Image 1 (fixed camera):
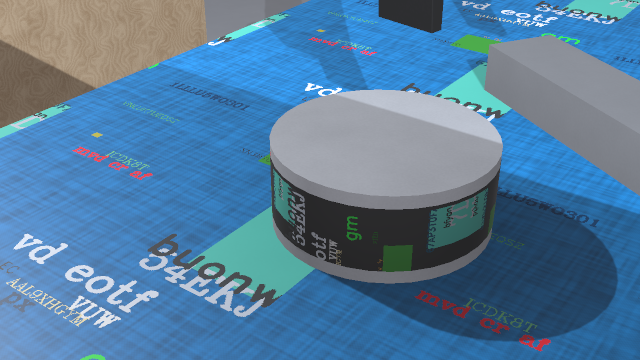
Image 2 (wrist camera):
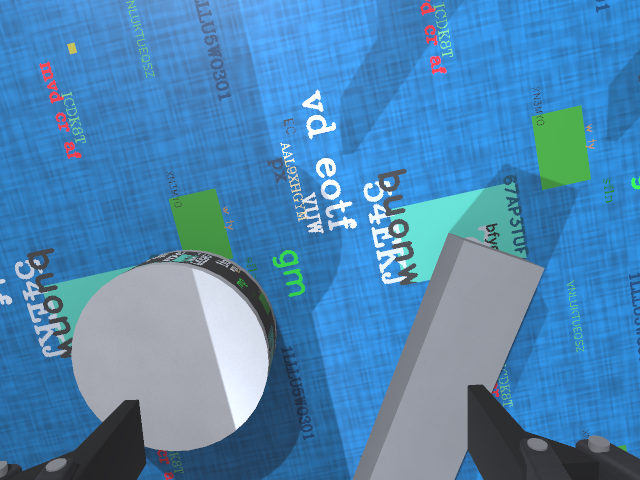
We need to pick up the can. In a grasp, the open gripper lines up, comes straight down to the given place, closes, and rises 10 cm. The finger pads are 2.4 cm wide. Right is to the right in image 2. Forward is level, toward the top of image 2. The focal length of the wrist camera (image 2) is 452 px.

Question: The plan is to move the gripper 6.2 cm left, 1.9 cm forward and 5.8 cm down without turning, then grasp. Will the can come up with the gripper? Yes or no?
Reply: Yes

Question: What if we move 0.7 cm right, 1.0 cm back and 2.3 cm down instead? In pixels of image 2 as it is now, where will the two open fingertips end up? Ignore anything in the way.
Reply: [185, 421] and [466, 409]

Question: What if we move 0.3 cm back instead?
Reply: [143, 439] and [467, 426]
